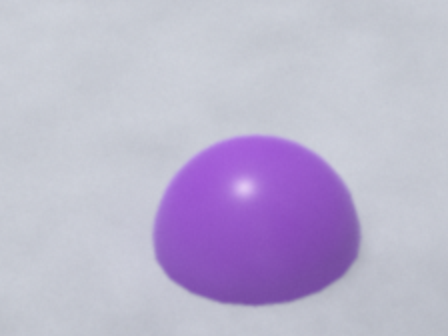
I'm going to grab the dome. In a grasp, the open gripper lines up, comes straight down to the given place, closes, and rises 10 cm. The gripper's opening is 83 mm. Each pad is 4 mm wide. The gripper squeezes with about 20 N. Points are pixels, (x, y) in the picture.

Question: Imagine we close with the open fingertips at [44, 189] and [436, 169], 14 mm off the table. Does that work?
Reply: No
